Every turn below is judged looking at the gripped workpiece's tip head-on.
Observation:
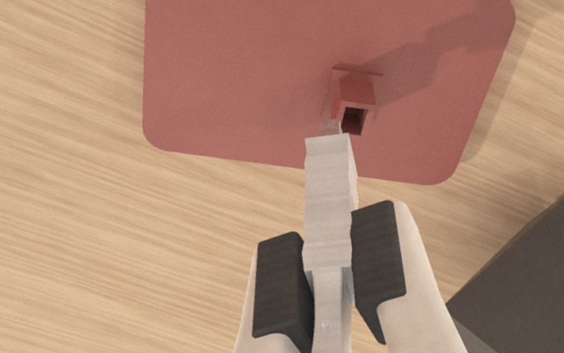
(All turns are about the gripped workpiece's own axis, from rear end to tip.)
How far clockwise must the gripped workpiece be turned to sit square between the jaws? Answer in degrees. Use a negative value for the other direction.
13
